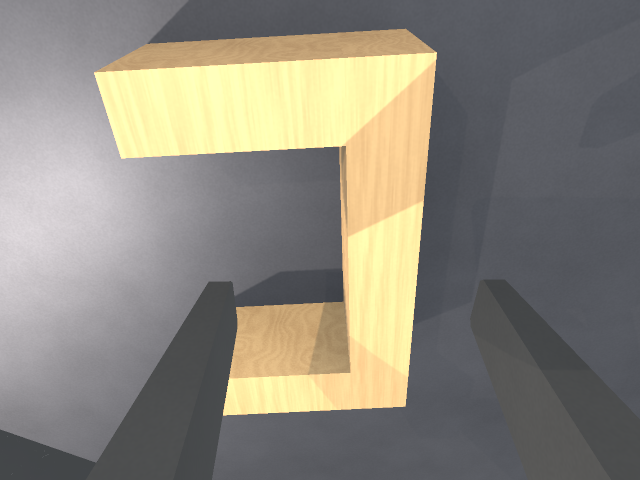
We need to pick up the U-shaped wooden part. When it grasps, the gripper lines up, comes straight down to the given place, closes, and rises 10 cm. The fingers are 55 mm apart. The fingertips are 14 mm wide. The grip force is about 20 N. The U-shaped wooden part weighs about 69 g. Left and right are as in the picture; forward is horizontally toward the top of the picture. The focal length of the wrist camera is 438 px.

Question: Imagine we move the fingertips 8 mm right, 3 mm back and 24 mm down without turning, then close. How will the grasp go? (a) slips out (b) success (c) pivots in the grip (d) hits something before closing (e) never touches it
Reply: b
